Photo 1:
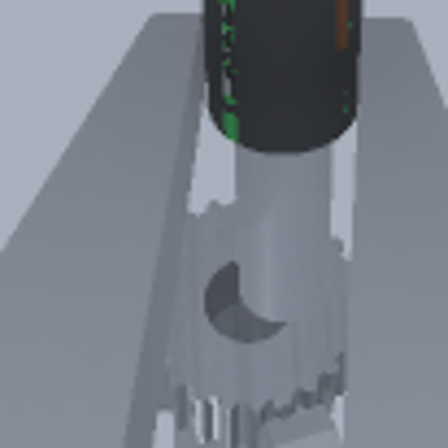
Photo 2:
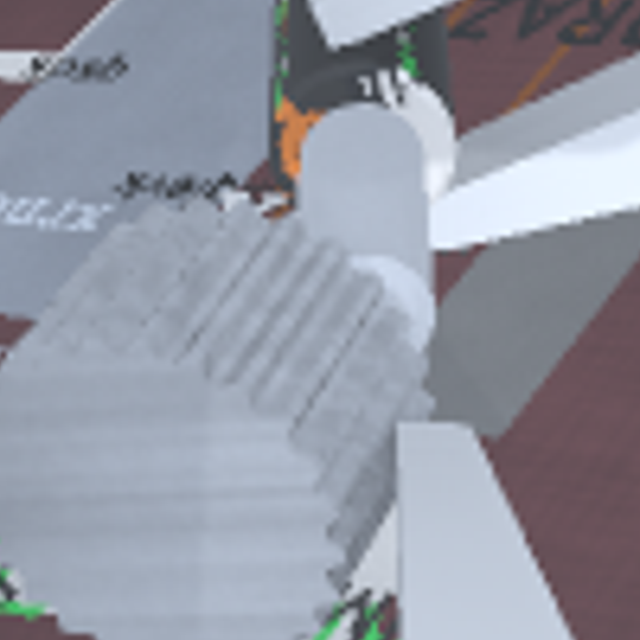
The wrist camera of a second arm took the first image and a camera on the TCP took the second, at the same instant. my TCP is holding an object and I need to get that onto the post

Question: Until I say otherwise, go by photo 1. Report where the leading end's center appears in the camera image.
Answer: (248, 300)
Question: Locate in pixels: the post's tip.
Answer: (284, 296)
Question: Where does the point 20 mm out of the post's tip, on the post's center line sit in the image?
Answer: (285, 428)
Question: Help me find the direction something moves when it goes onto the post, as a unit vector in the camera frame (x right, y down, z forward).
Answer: [0.05, -0.71, -0.70]
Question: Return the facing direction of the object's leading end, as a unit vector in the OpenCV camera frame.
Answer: [0.09, -0.42, -0.90]
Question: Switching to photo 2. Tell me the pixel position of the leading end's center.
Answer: (250, 366)
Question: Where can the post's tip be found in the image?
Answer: (365, 327)
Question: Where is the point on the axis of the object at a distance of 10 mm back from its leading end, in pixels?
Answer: (184, 464)
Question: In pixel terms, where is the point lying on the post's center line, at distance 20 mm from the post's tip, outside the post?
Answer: (369, 503)
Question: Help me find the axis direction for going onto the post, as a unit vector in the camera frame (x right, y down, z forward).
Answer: [-0.05, -0.55, 0.84]
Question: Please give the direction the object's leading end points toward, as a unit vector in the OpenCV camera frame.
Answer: [0.30, -0.59, 0.75]
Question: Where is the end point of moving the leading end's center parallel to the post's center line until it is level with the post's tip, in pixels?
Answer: (253, 305)
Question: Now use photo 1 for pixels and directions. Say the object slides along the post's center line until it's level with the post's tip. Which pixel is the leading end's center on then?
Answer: (247, 249)
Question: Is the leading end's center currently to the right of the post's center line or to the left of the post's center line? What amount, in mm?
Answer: Left, 3.3 mm
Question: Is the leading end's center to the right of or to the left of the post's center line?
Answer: Left
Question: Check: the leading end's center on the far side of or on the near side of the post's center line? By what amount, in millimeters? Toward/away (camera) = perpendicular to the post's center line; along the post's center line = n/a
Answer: Far side, 5.8 mm
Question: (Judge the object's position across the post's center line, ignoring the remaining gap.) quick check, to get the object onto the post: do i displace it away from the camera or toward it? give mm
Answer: toward the camera, 5.8 mm
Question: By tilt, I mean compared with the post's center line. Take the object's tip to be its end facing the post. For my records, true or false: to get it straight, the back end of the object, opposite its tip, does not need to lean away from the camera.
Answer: True
